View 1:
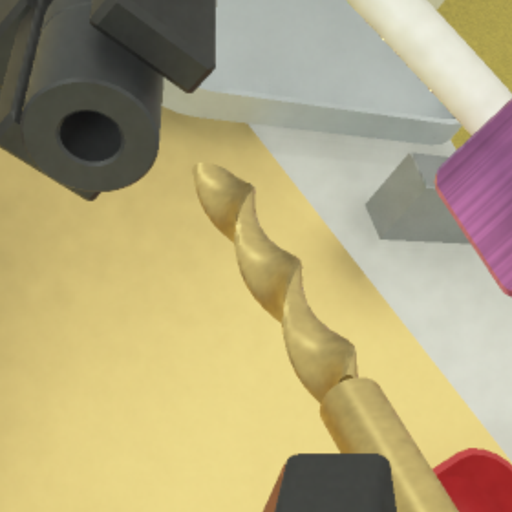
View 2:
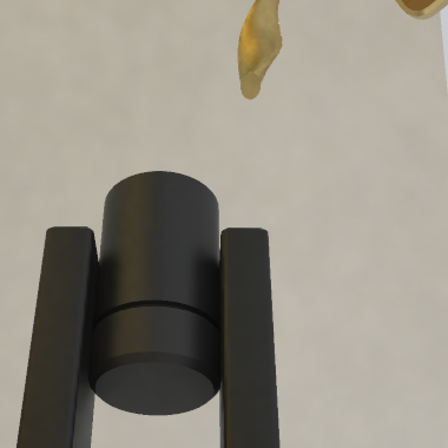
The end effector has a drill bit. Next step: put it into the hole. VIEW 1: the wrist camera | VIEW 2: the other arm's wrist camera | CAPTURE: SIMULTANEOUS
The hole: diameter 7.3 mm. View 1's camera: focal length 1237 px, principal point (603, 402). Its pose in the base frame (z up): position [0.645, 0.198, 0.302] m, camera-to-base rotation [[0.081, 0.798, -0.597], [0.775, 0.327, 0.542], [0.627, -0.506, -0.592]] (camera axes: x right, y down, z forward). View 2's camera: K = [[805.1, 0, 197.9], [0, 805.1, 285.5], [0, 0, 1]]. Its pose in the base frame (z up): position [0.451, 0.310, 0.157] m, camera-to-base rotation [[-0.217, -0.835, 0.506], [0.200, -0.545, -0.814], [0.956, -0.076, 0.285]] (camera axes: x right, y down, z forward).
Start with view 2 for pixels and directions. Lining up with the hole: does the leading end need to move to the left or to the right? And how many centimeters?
1.28 cm left

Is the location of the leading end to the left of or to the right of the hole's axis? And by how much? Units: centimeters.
1.28 cm right

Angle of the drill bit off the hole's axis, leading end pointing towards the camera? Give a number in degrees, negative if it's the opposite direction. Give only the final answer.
-12

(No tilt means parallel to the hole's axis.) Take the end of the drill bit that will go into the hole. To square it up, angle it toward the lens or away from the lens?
Toward the lens

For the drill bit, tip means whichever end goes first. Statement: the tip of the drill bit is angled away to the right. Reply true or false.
false

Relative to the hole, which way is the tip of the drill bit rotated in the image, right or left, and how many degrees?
Left, 12 degrees

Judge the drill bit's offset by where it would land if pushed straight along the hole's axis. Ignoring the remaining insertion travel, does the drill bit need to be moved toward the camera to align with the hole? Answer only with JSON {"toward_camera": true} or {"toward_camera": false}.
{"toward_camera": false}
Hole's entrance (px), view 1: (90, 138)
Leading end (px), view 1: (216, 177)
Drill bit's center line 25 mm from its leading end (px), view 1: (284, 292)
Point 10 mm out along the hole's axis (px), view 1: (84, 180)
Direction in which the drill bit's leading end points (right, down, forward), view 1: [-0.49, -0.61, 0.63]
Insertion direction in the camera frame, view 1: [-0.22, -0.66, 0.72]
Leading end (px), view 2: (250, 86)
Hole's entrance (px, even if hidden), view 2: (161, 207)
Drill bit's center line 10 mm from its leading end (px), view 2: (263, 31)
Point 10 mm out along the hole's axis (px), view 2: (163, 155)
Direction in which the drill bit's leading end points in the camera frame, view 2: [-0.21, 0.91, -0.37]
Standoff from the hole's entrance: 1.46 cm
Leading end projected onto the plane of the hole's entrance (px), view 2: (254, 162)
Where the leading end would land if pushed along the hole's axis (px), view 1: (216, 116)
